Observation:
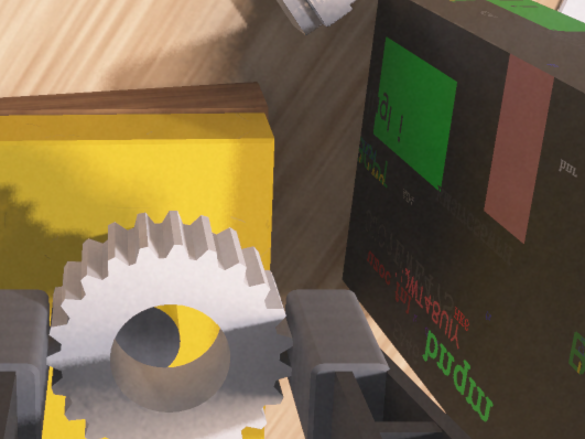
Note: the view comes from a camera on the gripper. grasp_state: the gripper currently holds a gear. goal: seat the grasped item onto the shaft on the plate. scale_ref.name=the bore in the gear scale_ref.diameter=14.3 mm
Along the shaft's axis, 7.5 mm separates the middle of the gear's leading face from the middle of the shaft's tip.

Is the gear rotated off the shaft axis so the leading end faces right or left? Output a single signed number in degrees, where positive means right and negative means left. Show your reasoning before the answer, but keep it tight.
Leading end at (165, 317)
10 mm back along its center line: (169, 356)
If it were straight, that would be at (169, 359)
The difference has a component of 0.8 px right
At about 8.4 px/mm, that's 0.8 / 8.4 = 0.1 mm
Its back end leans asin(0.1 / 10) = 1° that way, so its leading end points left
Answer: -1
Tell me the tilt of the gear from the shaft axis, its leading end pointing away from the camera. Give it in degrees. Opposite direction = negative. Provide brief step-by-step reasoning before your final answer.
Leading end at (165, 317)
10 mm back along its center line: (169, 356)
If it were straight, that would be at (169, 359)
The difference has a component of 2.4 px towards the camera
At about 7.39 px/mm, that's 2.4 / 7.39 = 0.3 mm
Its back end leans asin(0.3 / 10) = 2° that way, so its leading end points away from the camera
Answer: +2
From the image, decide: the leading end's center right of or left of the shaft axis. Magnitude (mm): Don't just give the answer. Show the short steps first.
Leading end at (165, 317), shaft at (138, 341)
Gap along the axis ≈ 7.5 mm
Pushed straight on, it lands at (163, 289)
Its miss has a component of 27.5 px right
Scale that way ≈ 7.39 px/mm
Offset = 27.5 / 7.39 = 3.7 mm
Answer: right, 3.7 mm
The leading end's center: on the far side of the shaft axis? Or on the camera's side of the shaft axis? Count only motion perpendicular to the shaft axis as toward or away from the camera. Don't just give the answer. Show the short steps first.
Leading end at (165, 317), shaft at (138, 341)
Gap along the axis ≈ 7.5 mm
Pushed straight on, it lands at (163, 289)
Its miss has a component of 50.6 px towards the camera
Scale that way ≈ 6.6 px/mm
Offset = 50.6 / 6.6 = 7.7 mm
Answer: camera's side
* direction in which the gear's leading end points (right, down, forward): [-0.01, -0.27, 0.96]
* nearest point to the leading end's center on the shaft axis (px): (140, 371)
